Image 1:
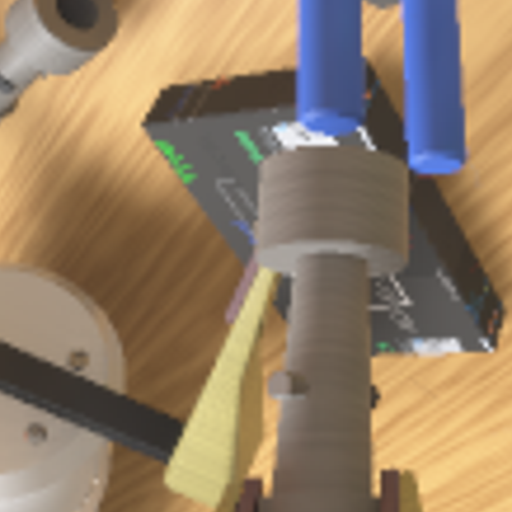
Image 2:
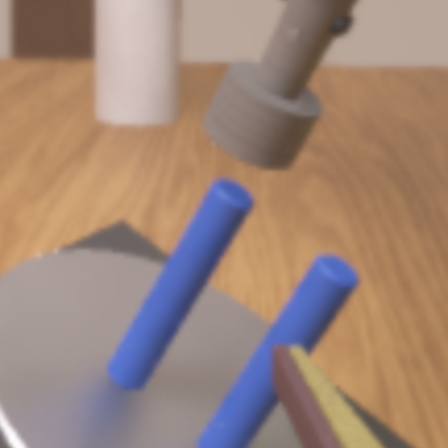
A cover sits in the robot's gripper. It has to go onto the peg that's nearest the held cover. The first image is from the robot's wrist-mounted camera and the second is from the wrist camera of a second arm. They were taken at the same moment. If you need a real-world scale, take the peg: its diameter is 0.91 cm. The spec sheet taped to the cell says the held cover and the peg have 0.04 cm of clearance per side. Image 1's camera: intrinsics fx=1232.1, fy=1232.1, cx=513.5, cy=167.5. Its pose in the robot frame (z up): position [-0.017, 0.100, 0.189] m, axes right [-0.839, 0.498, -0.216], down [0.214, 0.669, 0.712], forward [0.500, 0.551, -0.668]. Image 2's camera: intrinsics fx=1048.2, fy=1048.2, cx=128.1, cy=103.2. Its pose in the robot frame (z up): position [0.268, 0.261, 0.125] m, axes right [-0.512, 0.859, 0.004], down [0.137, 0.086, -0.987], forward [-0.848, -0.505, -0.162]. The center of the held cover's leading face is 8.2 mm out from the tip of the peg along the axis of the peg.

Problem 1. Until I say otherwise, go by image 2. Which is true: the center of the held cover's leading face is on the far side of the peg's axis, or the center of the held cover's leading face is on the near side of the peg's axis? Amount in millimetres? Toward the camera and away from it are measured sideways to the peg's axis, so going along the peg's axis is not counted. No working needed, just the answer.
far side, 5 mm
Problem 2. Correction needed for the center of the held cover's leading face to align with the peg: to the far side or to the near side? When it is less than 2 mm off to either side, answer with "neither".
near side
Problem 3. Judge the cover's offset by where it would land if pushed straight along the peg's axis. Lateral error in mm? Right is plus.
-3 mm
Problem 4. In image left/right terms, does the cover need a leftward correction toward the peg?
No
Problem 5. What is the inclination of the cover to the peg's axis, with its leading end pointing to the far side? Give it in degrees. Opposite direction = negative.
2
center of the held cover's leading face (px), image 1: (335, 168)
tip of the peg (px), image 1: (331, 125)
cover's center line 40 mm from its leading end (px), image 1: (322, 478)
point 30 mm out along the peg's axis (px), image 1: (335, 339)
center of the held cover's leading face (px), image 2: (247, 141)
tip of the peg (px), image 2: (235, 190)
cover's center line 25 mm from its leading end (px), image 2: (305, 31)
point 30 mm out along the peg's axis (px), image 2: (312, 60)
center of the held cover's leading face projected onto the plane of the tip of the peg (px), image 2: (228, 175)
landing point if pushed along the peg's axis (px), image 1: (334, 111)
